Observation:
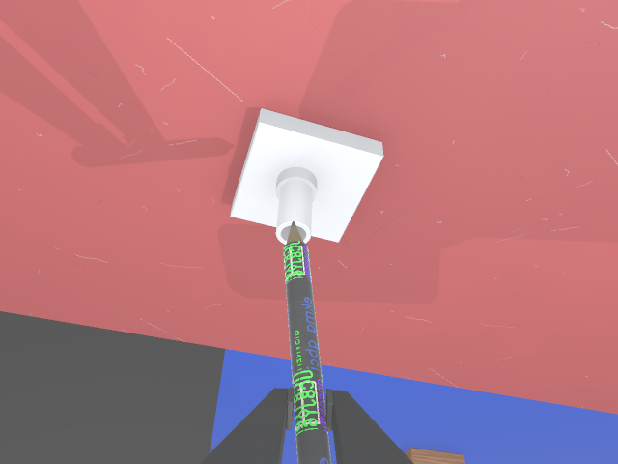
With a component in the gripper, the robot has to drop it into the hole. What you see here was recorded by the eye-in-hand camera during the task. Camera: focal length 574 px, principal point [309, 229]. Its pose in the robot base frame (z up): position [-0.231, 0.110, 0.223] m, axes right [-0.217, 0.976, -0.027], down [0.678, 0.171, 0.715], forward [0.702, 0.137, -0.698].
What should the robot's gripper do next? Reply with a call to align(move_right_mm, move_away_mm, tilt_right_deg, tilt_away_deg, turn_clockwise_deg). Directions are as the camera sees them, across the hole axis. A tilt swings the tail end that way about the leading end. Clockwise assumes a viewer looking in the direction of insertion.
align(0.4, 15.3, -6, 0, 0)
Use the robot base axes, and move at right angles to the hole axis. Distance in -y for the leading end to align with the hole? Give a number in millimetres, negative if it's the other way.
-2.8
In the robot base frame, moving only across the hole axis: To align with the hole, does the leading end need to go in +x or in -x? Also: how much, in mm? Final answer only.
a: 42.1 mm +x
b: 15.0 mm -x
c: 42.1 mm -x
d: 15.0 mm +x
d
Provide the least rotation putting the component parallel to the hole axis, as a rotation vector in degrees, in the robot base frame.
[6, 1, 0]
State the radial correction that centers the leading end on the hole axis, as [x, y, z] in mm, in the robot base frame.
[15.0, 2.8, 0.0]
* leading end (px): [293, 222]
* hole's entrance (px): [293, 234]
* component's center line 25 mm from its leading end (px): [297, 268]
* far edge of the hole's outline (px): [292, 243]
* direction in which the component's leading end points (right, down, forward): [-0.08, -0.72, 0.69]
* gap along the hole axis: 7.5 mm
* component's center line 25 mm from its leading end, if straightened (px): [290, 268]
